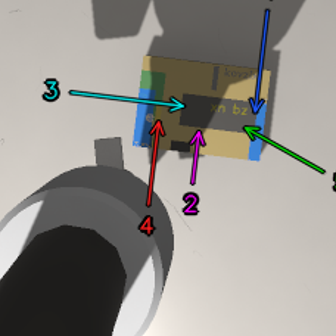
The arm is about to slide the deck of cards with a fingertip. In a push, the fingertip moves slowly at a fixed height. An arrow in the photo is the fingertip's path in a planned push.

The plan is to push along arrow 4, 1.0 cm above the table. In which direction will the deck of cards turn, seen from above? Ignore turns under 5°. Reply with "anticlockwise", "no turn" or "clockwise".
clockwise

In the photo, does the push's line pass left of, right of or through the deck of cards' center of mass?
Left of it

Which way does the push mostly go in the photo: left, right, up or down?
up
